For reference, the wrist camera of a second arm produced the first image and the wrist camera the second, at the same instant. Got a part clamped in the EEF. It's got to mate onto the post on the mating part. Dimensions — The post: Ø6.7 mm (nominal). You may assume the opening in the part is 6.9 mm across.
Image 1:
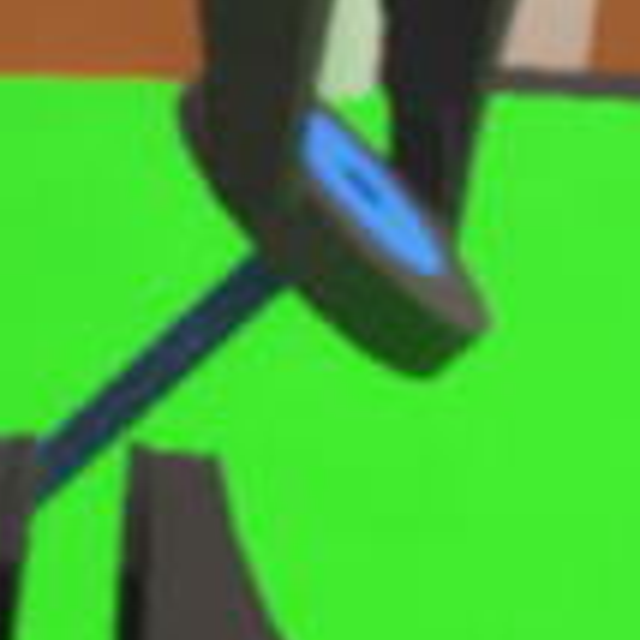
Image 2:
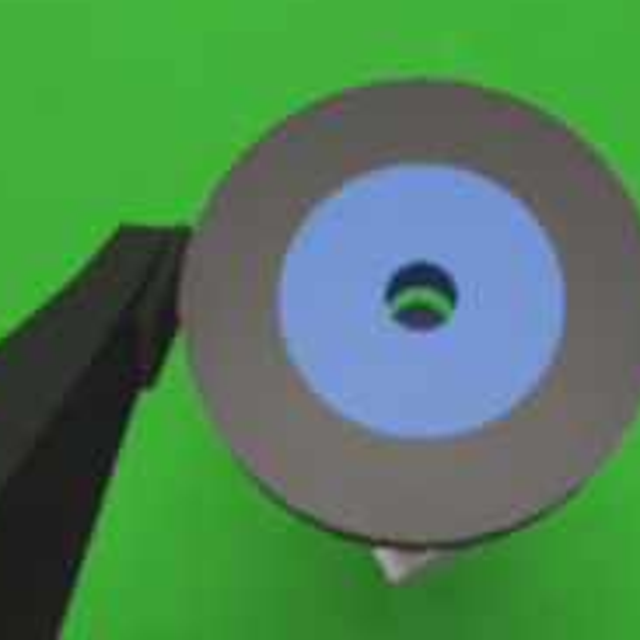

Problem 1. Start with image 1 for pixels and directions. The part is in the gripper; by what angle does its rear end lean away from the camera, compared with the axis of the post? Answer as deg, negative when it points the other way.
0
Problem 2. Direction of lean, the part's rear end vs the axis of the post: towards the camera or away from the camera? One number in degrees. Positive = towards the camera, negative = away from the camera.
0
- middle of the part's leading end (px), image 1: (305, 236)
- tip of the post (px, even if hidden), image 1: (279, 260)
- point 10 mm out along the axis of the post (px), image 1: (340, 205)
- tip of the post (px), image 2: (418, 332)
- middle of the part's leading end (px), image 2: (420, 321)
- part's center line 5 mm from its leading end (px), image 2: (420, 308)
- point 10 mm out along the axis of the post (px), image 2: (420, 306)
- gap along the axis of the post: 4.4 mm
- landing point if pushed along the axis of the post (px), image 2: (419, 332)
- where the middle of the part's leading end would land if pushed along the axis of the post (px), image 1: (279, 260)
